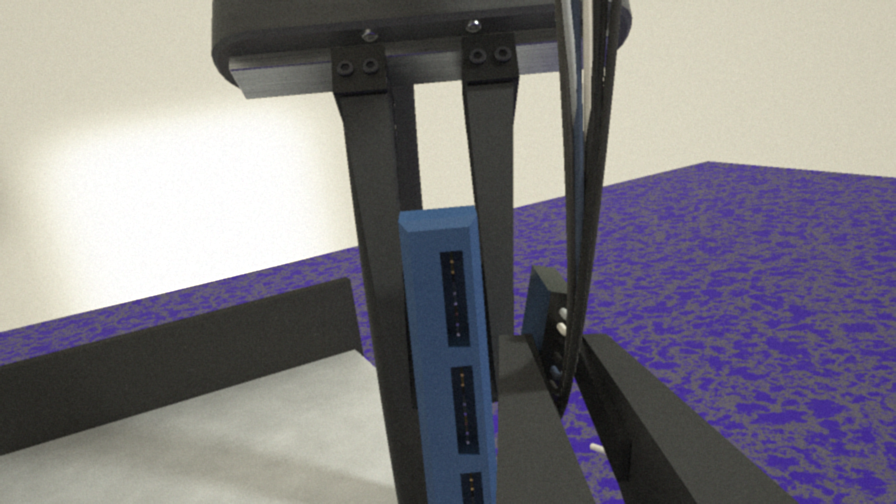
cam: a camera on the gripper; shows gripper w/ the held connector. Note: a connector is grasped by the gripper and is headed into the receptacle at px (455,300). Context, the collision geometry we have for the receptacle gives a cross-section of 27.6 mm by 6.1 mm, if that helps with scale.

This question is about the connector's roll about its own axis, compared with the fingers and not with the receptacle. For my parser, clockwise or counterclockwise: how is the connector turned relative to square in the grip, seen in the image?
clockwise
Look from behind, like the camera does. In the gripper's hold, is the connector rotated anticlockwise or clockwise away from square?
It's rotated clockwise by 8.3 degrees.
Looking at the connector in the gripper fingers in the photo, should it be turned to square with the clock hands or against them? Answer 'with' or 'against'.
against
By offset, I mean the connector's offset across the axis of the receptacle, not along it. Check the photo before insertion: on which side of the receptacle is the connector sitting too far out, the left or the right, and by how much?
The right, 18 mm
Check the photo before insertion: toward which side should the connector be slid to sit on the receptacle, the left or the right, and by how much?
The left, 18 mm
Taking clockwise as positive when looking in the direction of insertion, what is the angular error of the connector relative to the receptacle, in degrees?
12.9°
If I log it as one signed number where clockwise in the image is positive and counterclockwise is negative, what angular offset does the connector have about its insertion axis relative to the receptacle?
12.9°
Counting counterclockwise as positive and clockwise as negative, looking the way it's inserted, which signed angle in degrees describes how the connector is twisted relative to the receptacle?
-12.9°
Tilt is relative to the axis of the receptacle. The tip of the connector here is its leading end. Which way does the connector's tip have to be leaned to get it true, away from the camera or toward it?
Toward
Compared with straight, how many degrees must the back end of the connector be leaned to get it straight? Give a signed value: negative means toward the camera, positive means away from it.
+3.7°
